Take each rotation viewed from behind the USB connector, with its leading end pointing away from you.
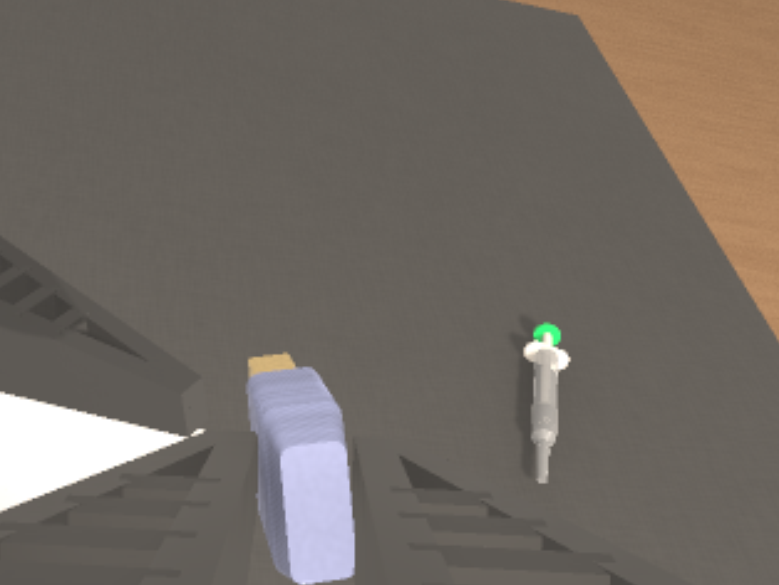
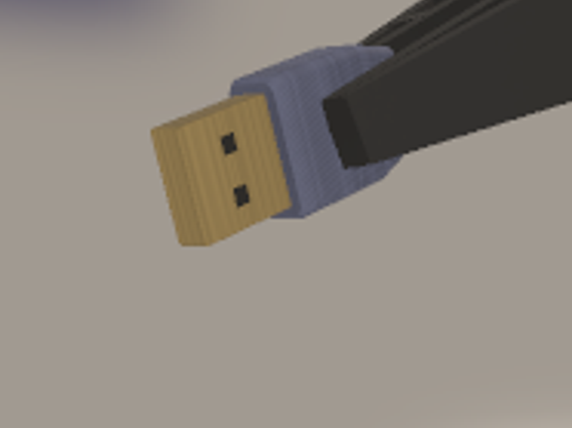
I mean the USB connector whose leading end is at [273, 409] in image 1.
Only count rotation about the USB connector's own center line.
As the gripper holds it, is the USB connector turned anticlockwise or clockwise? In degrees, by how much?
anticlockwise, 8°

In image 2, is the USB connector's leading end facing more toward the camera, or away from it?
toward

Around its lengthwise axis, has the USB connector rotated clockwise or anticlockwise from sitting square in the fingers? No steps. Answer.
anticlockwise
